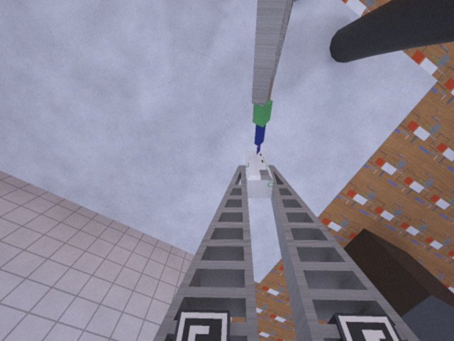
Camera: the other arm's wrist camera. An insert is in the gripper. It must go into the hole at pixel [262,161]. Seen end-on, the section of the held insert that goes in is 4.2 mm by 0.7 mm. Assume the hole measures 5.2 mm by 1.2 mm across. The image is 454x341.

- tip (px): (258, 152)
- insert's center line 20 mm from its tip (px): (260, 132)
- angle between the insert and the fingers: 46.5 degrees
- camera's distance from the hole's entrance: 14.2 cm
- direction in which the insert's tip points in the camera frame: [0.05, 0.57, 0.82]
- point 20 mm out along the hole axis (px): (264, 134)
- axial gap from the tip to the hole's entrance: 4 mm
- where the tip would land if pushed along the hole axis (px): (257, 158)
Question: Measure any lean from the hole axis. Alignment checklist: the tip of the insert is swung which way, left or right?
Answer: left
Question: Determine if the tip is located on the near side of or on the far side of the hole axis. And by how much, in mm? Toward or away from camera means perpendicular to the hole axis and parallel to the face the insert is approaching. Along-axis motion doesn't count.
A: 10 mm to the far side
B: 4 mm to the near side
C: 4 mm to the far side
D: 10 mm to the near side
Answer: C
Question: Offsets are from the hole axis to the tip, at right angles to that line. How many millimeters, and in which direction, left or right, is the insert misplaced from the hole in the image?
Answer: 3 mm, left
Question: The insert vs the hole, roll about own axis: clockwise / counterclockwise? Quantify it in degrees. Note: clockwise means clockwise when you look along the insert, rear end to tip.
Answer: Unclear from this view: somewhere between 99.0 degrees clockwise and 19.0 degrees clockwise. I'd look again from closer, or from another side.
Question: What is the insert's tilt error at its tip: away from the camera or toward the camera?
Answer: The tip is off by 25.6° away from the camera.
